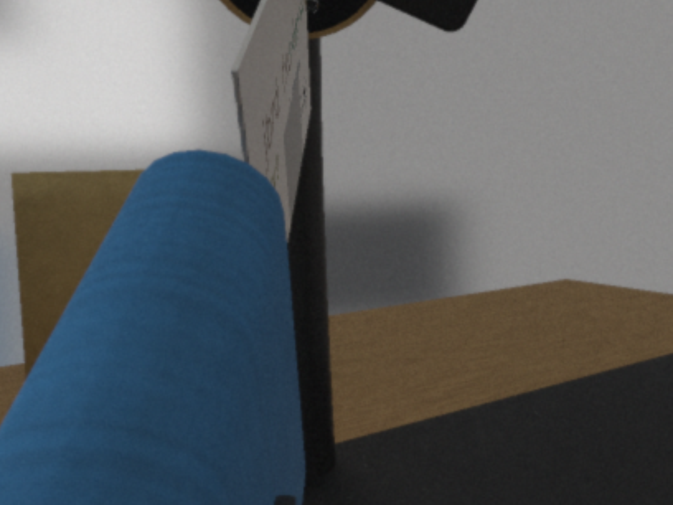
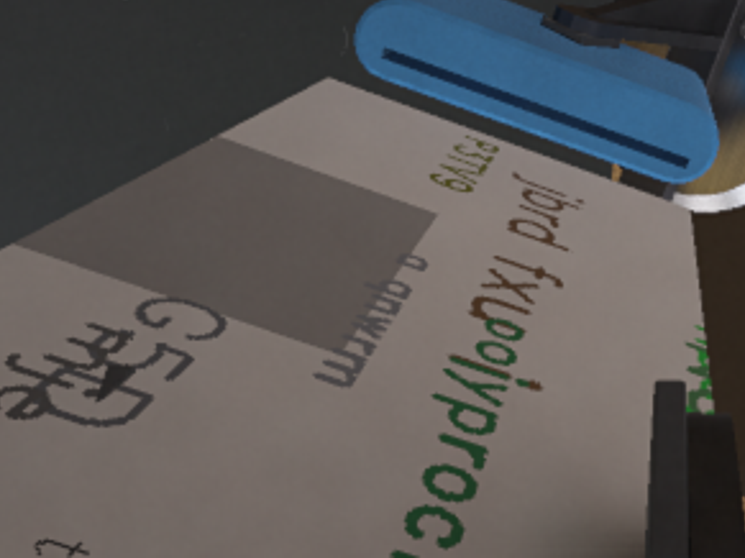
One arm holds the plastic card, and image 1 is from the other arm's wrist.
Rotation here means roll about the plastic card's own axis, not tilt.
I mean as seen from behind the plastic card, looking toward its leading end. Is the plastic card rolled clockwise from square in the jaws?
Yes

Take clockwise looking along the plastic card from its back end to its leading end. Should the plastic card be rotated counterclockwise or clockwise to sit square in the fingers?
Counterclockwise

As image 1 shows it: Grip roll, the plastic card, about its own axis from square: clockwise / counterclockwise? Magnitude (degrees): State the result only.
Counterclockwise, 18 deg

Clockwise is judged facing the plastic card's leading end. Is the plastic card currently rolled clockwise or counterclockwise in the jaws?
Counterclockwise
